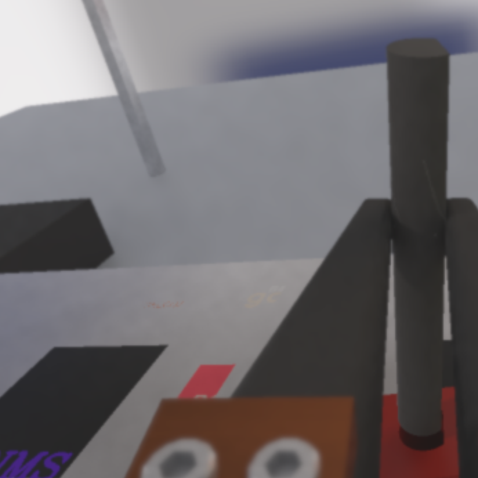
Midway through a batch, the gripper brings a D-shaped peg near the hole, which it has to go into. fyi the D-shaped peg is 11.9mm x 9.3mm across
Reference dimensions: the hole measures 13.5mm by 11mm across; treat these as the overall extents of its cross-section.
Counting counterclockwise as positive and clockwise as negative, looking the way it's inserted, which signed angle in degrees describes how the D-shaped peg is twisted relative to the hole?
11.4°
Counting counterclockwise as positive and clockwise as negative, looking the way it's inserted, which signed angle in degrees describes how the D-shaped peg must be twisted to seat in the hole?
-11.4°
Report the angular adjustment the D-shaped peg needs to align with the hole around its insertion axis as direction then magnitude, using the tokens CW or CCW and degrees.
CW 11.4
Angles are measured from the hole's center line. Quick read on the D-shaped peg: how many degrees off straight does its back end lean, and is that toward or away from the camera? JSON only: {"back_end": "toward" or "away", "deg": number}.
{"back_end": "toward", "deg": 5.7}
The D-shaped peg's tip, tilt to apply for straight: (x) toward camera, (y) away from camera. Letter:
x
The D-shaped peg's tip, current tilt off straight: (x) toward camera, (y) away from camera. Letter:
y
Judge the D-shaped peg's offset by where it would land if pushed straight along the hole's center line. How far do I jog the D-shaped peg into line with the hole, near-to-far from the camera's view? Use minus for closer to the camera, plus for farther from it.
-1 mm
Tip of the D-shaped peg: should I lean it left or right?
Right.
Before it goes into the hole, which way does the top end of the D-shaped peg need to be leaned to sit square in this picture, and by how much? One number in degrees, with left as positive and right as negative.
7.7°
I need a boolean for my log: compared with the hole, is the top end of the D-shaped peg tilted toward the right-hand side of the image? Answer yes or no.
yes
